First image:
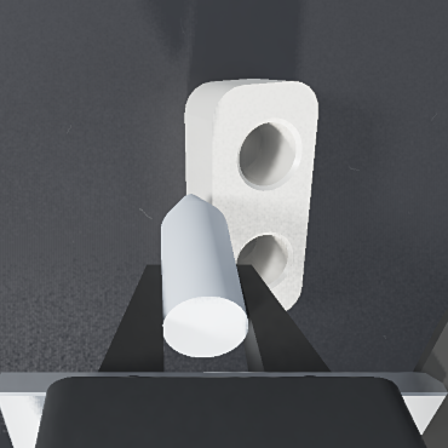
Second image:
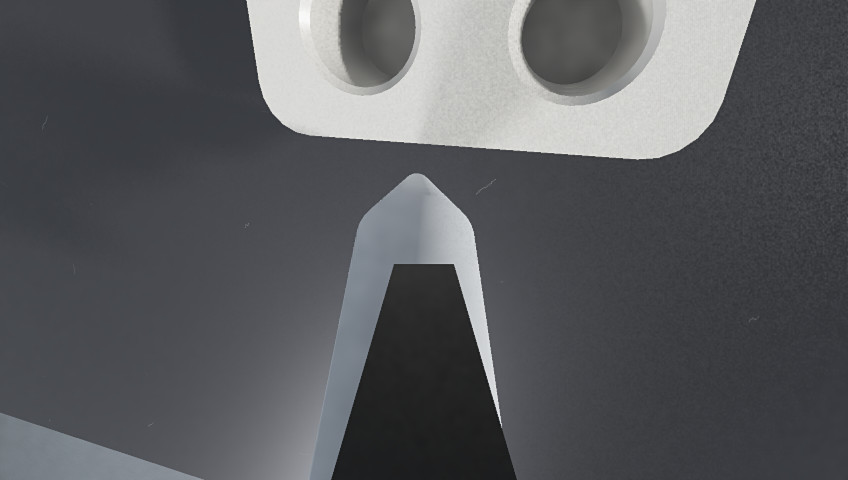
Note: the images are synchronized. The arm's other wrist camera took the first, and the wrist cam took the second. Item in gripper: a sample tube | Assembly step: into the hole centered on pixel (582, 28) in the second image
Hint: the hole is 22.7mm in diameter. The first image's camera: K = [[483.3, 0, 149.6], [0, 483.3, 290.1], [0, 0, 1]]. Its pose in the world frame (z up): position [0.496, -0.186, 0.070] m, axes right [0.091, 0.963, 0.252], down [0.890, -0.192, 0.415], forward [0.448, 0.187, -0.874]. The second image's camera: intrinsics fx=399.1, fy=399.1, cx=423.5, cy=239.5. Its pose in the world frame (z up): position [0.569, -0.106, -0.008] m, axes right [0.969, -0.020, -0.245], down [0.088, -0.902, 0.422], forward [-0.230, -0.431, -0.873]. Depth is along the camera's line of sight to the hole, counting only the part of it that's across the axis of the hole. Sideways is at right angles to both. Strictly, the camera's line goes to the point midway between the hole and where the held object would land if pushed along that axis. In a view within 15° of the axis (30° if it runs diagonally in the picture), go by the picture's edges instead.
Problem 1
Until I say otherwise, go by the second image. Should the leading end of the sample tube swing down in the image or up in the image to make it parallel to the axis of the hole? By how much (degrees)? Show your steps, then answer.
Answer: Leading end at (416, 183)
20 mm back along its center line: (415, 244)
If it were straight, that would be at (387, 217)
The difference has a component of 26.8 px down in the image
At about 5.01 px/mm, that's 26.8 / 5.01 = 5.3 mm
Its tail end leans asin(5.3 / 20) = 15° that way, so its leading end points up in the image
Answer: 15 degrees down
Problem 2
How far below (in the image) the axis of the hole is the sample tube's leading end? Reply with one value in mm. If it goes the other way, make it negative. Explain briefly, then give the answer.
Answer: Leading end at (416, 183), hole at (582, 28)
Gap along the axis ≈ 1.1 mm
Pushed straight in, it lands at (418, 182)
Its miss has a component of 157.2 px down in the image
Scale that way ≈ 5.19 px/mm
Offset = 157.2 / 5.19 = 30.3 mm
Answer: 30.3
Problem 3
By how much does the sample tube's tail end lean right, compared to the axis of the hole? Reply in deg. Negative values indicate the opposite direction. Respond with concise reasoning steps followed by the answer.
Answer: Leading end at (416, 183)
20 mm back along its center line: (415, 244)
If it were straight, that would be at (387, 217)
The difference has a component of 25.0 px right
At about 5.3 px/mm, that's 25.0 / 5.3 = 4.7 mm
Its tail end leans asin(4.7 / 20) = 14° that way, so its leading end points left
Answer: 14
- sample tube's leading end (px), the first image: (190, 200)
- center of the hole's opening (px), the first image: (264, 262)
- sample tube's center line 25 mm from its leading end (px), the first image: (195, 240)
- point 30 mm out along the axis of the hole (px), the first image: (303, 294)
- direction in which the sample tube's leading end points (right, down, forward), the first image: [0.01, -0.64, 0.76]
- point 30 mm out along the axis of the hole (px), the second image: (610, 18)
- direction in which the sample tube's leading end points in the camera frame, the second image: [0.00, -0.66, 0.75]
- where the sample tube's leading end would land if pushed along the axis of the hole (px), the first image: (189, 199)
